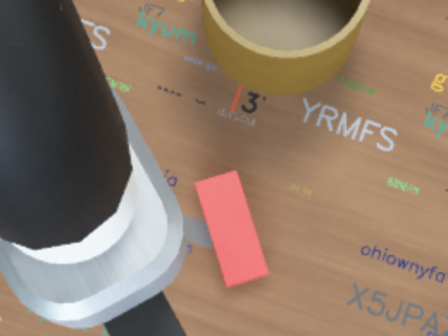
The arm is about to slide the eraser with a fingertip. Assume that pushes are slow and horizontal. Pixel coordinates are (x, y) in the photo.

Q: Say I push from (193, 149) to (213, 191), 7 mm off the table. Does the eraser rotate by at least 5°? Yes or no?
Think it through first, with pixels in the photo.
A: In the photo, it goes mostly down.
The center of mass is at (231, 229).
The push's line passes through the center of mass.
Pushing down, through the center of mass, slides it with almost no turn.
Answer: No
